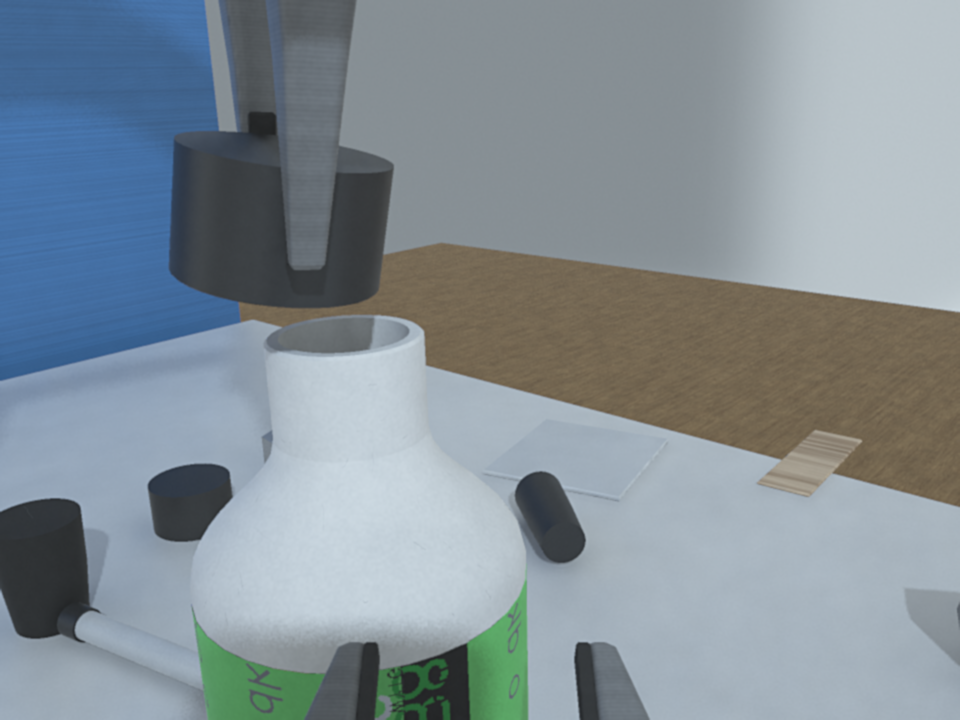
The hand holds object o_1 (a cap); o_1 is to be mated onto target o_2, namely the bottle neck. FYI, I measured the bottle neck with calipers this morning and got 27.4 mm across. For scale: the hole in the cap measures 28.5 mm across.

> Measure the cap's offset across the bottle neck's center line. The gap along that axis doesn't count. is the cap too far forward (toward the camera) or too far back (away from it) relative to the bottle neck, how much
too far forward, 6 mm

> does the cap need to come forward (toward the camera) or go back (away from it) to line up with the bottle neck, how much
back, 6 mm

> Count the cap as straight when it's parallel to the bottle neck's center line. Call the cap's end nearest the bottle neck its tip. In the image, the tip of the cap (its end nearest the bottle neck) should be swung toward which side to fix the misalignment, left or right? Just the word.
right

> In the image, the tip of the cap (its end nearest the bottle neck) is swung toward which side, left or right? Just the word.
left

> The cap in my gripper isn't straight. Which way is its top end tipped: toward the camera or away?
Toward the camera.

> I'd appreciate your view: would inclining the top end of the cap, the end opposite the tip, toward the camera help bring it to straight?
No
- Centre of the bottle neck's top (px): [344, 334]
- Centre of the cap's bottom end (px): [276, 276]
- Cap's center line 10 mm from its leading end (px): [281, 214]
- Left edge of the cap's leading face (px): [169, 266]
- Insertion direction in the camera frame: [0.03, 0.95, 0.30]
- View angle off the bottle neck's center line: 75°
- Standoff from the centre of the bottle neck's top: 12 mm
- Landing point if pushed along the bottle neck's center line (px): [283, 348]
